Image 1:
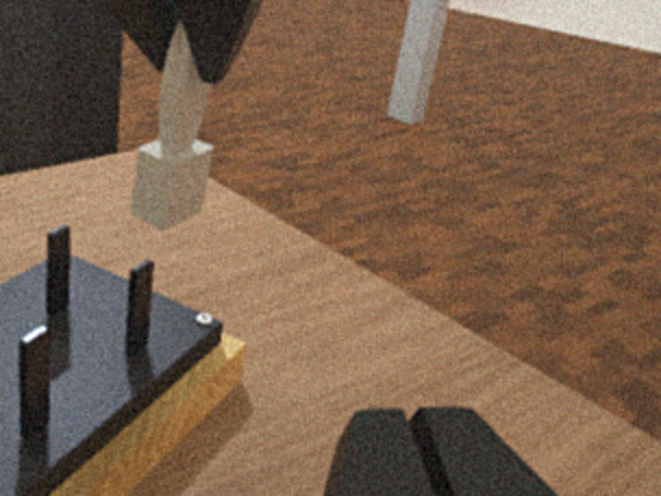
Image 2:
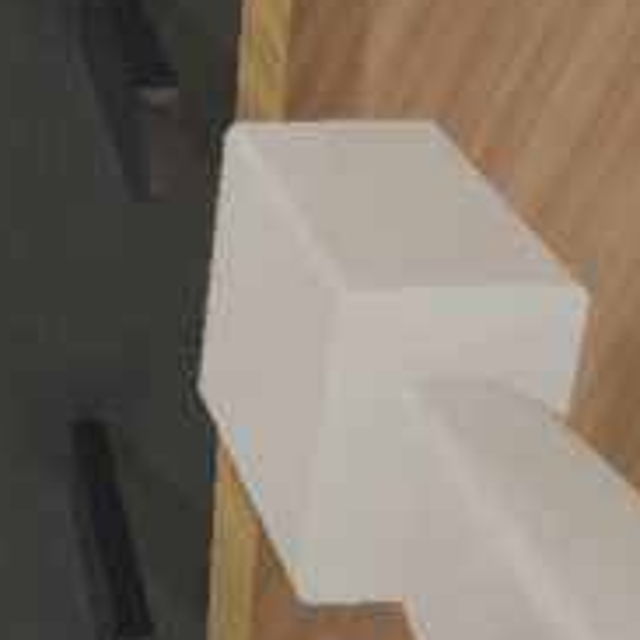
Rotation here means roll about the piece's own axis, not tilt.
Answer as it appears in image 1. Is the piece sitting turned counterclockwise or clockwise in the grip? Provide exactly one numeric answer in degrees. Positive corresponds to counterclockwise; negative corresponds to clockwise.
-3
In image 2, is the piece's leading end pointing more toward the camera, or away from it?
Away
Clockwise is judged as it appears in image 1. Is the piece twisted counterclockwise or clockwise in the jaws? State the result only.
Clockwise
